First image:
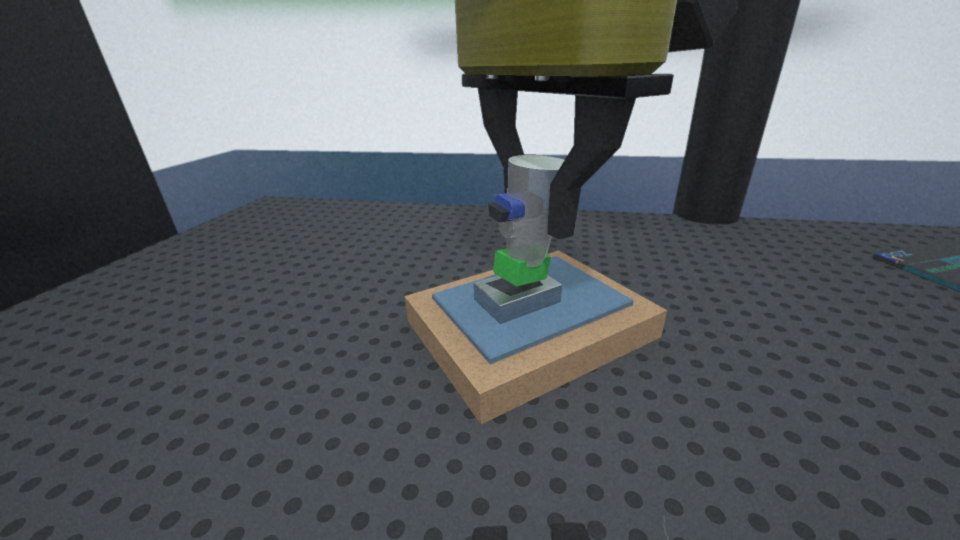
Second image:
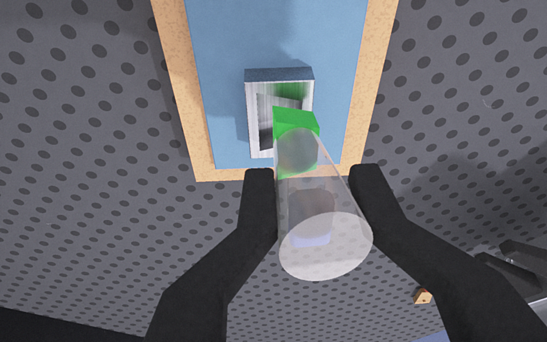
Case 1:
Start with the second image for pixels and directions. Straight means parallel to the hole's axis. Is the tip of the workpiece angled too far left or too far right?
Too far left
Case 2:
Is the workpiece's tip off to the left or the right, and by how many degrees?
The left, 4.4°
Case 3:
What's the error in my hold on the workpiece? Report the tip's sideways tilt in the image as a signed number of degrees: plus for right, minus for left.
-4.4°
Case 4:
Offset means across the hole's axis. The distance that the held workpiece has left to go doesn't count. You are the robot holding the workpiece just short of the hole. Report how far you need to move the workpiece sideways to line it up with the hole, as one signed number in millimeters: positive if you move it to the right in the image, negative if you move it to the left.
-4.5 mm
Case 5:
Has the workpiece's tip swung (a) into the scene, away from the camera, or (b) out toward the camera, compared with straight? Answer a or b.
a
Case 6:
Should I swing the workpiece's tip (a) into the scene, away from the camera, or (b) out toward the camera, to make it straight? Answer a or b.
b
